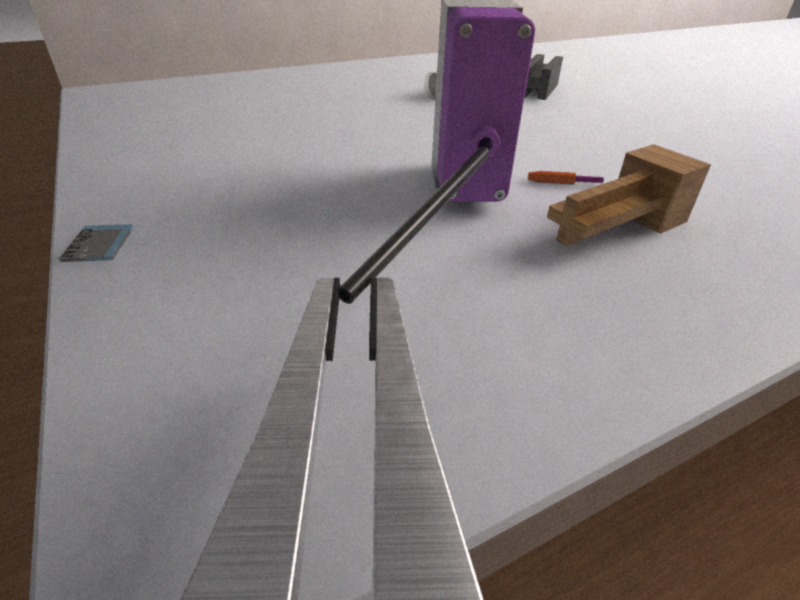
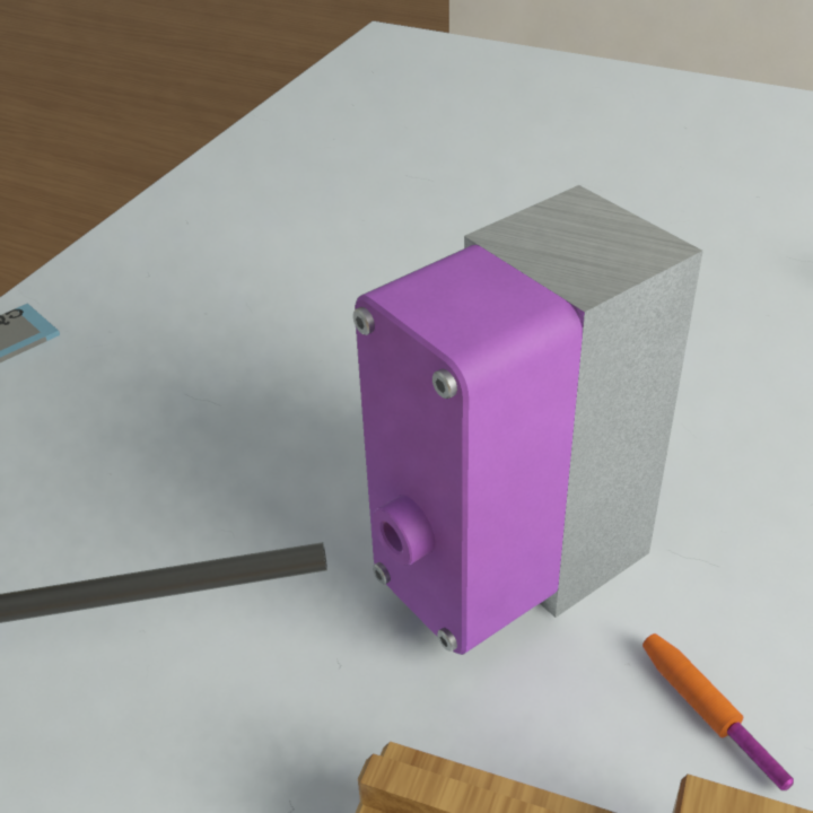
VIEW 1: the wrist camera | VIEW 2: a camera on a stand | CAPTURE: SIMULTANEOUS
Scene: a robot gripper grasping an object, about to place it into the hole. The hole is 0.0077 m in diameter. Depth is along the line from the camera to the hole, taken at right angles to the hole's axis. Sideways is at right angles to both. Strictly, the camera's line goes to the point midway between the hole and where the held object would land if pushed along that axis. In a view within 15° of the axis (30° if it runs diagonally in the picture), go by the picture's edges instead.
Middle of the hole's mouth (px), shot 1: x=485, y=144
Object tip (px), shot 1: x=483, y=153
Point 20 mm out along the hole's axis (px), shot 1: x=492, y=159
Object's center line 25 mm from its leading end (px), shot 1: x=462, y=174
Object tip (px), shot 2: x=325, y=556
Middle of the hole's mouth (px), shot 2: x=391, y=537
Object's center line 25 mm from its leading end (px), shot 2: x=215, y=574
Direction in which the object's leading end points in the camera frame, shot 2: [0.99, -0.15, 0.04]
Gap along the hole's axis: 15.7 mm
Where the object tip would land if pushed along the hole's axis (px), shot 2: x=381, y=524
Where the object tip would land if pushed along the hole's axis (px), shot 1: x=478, y=141

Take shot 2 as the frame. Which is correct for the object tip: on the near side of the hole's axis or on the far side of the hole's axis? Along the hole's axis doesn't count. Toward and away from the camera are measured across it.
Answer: Far side

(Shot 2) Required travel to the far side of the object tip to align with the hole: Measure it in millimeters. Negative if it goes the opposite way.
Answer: -1.2

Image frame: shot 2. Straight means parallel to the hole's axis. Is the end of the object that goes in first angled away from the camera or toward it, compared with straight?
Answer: toward

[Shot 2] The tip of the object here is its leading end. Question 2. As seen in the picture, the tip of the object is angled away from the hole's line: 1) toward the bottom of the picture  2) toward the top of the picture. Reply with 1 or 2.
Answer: 1

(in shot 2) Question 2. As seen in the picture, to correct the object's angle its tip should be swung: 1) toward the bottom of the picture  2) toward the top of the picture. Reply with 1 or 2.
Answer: 2
